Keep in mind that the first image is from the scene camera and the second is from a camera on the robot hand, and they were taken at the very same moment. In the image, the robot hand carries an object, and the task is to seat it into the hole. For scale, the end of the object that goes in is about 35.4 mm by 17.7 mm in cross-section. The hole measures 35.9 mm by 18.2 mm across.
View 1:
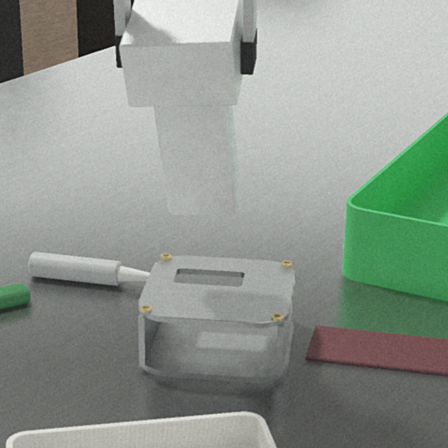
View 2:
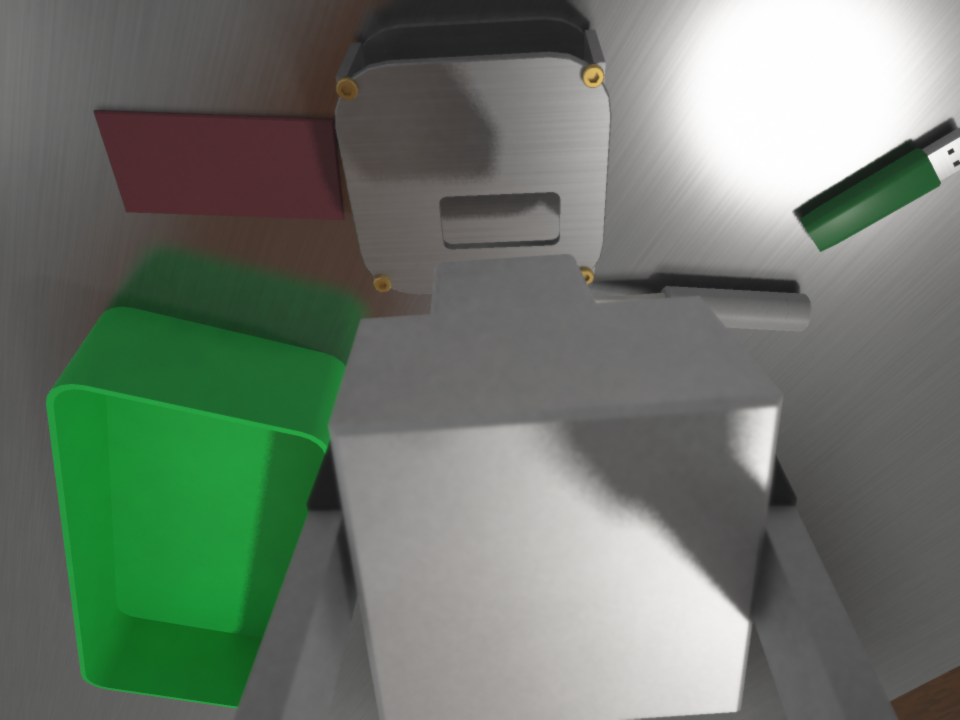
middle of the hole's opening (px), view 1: (209, 277)
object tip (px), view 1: (205, 204)
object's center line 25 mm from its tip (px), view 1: (200, 163)
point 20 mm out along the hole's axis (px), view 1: (209, 242)
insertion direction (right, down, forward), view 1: [0.00, 0.89, 0.46]
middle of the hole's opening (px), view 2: (500, 221)
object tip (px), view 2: (506, 291)
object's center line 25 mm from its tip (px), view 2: (513, 330)
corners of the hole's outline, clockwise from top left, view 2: (437, 196), (560, 191), (559, 245), (443, 249)
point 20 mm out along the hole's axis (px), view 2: (500, 258)
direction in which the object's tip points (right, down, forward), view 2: [-0.03, -0.43, 0.90]
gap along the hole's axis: 0.0428 m
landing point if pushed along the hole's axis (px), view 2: (505, 207)
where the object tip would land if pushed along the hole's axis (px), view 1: (204, 281)
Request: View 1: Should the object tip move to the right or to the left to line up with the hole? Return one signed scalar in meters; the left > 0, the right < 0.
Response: -0.0023
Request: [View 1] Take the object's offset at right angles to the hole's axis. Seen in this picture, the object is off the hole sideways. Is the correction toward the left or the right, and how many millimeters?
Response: Toward the right, 2.3 mm
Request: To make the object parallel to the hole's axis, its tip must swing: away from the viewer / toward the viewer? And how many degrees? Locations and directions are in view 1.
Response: 15 deg toward
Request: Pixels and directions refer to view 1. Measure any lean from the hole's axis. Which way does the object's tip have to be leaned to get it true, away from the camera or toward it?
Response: Toward
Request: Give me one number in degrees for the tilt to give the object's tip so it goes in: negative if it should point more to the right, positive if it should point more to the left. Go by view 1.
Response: +6°
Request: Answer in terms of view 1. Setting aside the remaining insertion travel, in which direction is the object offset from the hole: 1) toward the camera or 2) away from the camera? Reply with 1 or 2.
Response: 1
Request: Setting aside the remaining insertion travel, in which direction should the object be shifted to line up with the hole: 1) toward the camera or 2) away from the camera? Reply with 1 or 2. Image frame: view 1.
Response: 2
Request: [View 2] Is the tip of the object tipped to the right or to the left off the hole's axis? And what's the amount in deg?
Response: 3 deg left
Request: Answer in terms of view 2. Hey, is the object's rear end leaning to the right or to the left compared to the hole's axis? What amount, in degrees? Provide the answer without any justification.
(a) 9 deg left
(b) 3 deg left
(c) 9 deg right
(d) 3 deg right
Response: d
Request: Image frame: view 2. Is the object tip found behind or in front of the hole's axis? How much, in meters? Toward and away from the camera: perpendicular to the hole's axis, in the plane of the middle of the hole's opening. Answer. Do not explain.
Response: 0.0049 m in front
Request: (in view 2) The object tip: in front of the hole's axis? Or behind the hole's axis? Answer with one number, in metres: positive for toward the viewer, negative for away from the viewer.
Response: +0.0049
